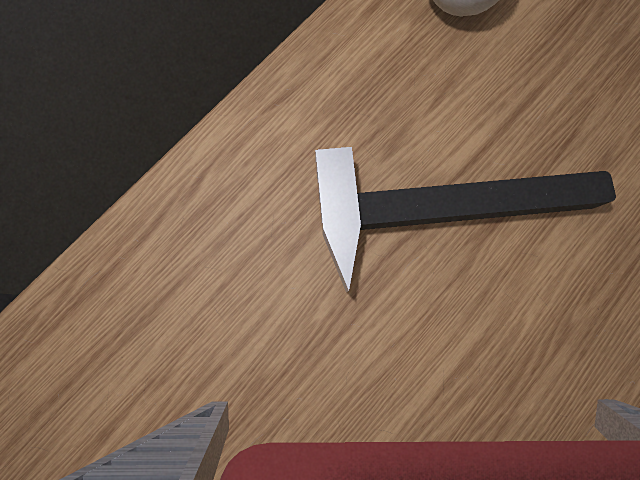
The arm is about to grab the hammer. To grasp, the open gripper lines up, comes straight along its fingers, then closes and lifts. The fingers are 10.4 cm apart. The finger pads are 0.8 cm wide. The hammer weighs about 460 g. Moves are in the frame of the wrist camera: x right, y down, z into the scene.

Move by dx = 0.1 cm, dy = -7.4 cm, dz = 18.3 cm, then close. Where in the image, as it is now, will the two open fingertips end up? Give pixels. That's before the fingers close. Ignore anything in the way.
(286, 207) and (426, 206)

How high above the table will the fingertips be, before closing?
0.5 cm

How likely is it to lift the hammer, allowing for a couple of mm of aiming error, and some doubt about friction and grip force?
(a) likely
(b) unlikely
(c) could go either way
b
